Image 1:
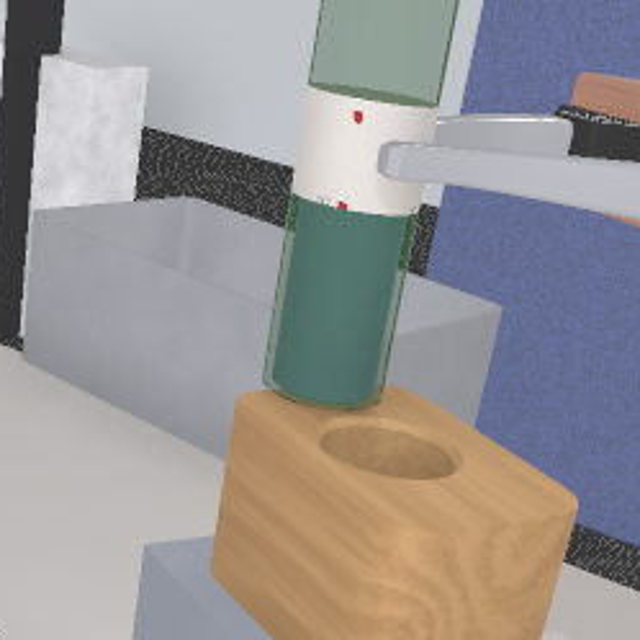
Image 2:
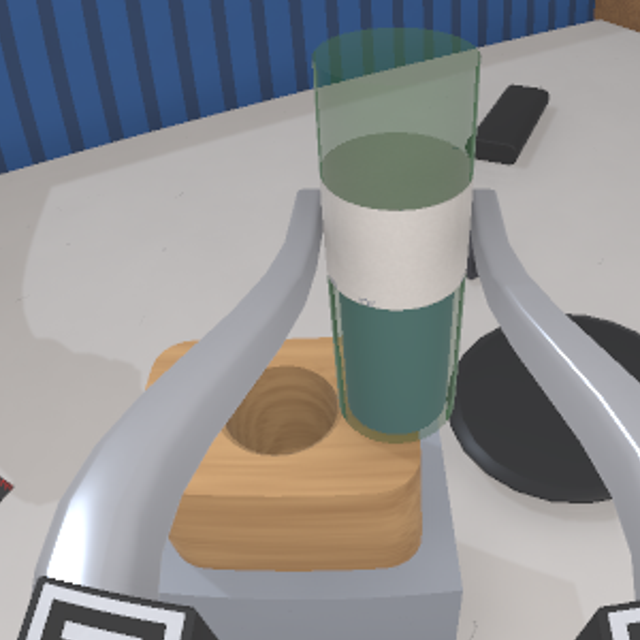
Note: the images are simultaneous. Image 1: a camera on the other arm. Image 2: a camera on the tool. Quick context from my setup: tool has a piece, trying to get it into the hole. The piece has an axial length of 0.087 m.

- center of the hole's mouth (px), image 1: (388,446)
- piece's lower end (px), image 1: (321,391)
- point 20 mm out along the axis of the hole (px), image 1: (407,357)
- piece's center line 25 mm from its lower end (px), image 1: (340,284)
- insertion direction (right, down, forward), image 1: [-0.16, 0.90, 0.41]
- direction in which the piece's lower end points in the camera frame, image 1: [-0.15, 0.91, 0.38]
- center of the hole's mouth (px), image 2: (279,403)
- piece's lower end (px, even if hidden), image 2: (396,400)
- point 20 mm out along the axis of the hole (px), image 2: (265,348)
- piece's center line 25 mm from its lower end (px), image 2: (396,328)
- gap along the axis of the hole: 0.8 mm
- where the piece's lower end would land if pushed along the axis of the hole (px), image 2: (396,402)
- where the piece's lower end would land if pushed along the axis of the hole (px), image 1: (320,394)
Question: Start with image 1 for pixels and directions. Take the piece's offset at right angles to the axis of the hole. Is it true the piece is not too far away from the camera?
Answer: No
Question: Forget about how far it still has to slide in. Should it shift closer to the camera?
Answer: Yes
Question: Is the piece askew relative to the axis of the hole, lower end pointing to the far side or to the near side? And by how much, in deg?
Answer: 2° to the near side
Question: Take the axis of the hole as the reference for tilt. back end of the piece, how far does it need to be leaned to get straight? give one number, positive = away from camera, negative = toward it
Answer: -2°
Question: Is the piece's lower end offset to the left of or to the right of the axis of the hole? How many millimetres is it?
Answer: 16.9 mm left
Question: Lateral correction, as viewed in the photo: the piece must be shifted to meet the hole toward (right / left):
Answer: Right
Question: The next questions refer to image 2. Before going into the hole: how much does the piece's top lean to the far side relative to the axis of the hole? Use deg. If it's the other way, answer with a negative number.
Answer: -1
